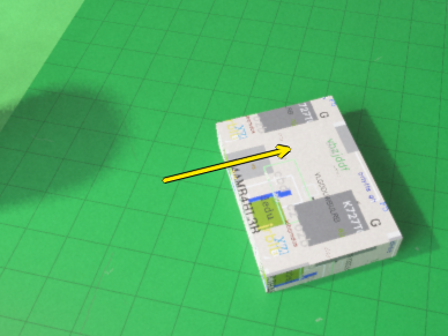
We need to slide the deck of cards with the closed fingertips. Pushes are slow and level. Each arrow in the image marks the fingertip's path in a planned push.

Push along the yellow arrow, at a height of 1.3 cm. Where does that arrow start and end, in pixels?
From (164, 180) to (288, 149)

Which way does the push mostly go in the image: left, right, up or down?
right

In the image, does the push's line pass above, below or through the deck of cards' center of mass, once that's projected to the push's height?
Above it

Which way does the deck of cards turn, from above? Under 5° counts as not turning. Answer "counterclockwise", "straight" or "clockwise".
clockwise
